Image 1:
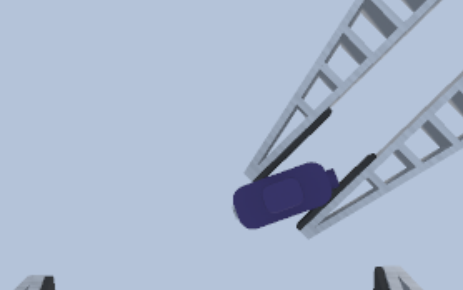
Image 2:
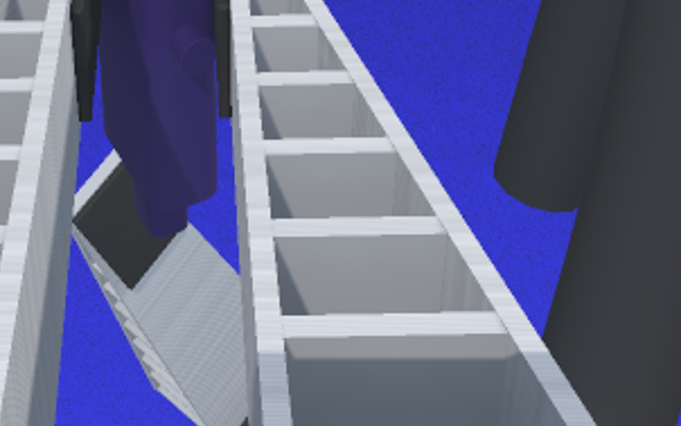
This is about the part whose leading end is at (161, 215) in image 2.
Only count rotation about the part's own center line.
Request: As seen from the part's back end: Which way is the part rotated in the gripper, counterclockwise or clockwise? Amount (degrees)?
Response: counterclockwise, 24°

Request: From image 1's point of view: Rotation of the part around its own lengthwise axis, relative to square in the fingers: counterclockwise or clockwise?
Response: clockwise
